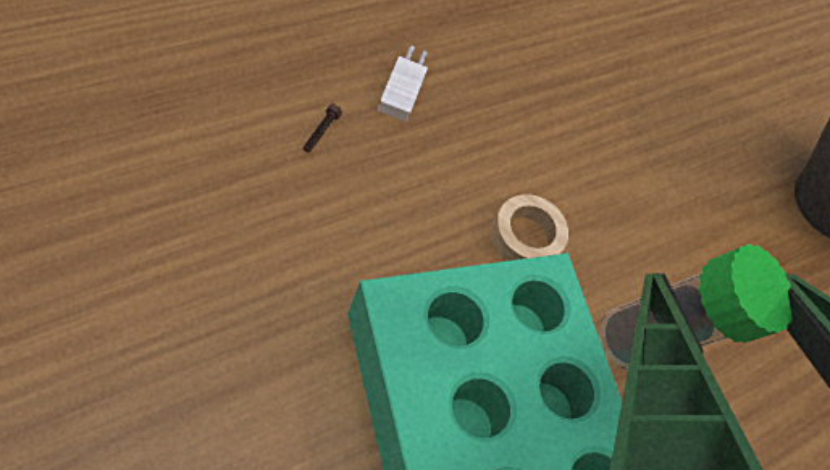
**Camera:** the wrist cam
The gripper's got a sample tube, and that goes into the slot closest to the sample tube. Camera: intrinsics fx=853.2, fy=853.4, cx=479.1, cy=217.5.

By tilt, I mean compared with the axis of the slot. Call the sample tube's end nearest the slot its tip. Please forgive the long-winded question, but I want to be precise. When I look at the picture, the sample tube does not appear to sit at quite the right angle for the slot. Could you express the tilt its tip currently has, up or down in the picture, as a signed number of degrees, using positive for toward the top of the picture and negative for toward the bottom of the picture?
+5°
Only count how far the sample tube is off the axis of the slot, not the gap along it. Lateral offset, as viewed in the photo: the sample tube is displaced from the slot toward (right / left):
Left
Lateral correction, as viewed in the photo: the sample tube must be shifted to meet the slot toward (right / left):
Right
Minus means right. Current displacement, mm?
0.9 mm
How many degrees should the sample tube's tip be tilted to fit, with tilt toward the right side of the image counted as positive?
17°
